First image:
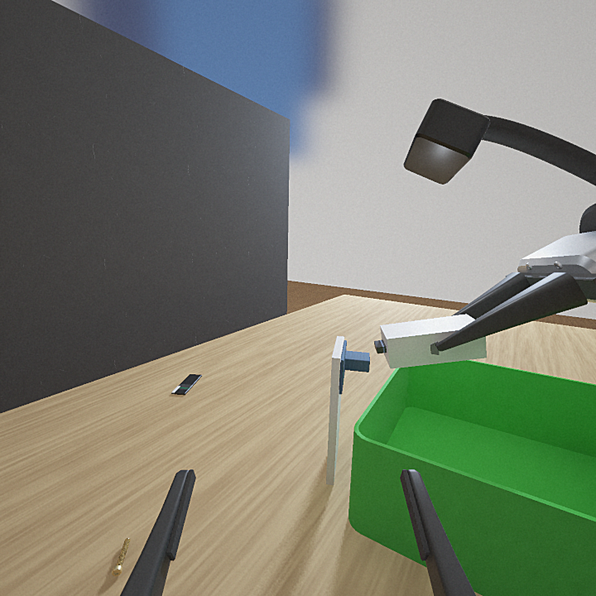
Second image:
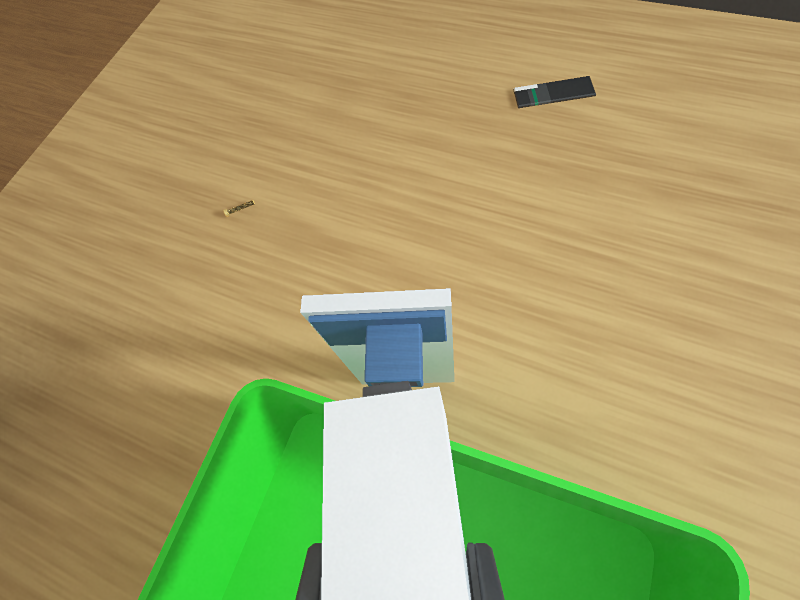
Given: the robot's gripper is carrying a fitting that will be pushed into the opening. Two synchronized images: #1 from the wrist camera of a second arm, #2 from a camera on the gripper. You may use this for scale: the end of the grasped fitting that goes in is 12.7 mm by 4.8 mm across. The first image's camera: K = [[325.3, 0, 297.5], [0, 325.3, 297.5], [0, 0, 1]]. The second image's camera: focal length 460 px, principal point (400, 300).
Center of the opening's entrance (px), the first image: (369, 362)
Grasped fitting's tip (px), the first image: (375, 347)
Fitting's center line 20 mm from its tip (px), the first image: (404, 343)
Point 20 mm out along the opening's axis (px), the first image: (398, 365)
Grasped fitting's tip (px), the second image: (387, 387)
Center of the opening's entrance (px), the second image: (394, 384)
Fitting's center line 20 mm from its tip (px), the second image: (392, 462)
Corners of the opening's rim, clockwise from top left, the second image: (370, 383), (416, 381), (417, 386), (373, 387)
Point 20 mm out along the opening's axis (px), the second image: (394, 455)
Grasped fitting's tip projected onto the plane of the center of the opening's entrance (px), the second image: (387, 374)
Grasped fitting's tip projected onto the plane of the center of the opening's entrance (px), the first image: (370, 346)
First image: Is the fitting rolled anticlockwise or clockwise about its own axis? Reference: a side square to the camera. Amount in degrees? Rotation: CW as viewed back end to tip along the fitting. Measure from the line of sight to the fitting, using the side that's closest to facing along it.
23° anticlockwise
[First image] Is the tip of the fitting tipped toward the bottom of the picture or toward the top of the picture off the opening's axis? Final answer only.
Down
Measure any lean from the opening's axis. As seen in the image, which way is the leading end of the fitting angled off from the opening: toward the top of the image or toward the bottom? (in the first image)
bottom
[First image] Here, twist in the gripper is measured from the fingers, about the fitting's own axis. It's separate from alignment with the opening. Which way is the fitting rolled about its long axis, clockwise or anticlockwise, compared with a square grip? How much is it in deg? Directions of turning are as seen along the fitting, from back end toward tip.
9° anticlockwise
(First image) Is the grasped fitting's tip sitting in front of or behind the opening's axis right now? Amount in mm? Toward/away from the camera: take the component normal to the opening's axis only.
4.6 mm in front
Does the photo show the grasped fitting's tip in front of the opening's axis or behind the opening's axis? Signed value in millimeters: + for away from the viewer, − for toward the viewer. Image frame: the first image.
-4.6
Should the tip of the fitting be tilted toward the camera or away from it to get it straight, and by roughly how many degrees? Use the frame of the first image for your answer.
Away from the camera, 2°
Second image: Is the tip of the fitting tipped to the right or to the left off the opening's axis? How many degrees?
4° left
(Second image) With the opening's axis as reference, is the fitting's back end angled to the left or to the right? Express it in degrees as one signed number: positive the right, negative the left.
4
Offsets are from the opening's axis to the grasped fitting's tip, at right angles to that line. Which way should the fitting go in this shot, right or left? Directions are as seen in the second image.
It should go right.
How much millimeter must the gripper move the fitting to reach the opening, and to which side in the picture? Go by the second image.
2.0 mm to the right
